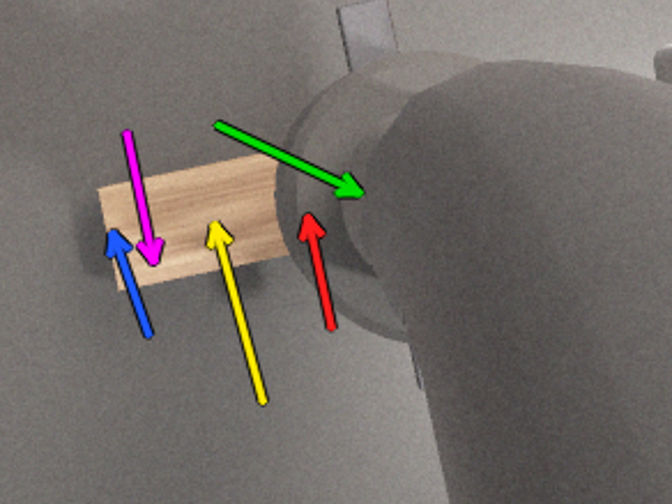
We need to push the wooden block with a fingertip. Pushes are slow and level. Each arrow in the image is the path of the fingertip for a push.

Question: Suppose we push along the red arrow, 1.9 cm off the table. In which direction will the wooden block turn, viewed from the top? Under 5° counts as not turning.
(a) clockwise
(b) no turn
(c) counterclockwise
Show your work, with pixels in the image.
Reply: The push goes from [331, 327] to [308, 217].
In the image, it goes mostly up.
The center of mass is at [213, 215].
The push's line passes right of the center of mass.
Pushing up, right of the center of mass, turns it counterclockwise.
Answer: c
